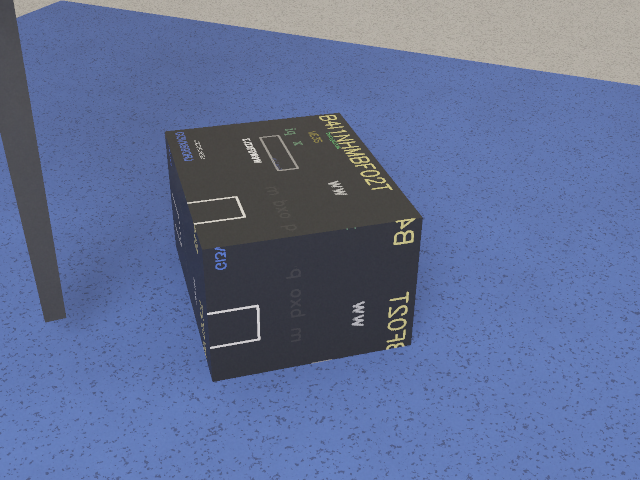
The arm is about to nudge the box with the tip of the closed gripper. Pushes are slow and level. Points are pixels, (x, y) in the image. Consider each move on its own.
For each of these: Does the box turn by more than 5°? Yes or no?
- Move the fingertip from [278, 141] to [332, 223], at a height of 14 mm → Yes
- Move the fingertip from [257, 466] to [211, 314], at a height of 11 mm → Yes
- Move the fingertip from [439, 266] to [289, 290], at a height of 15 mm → Yes
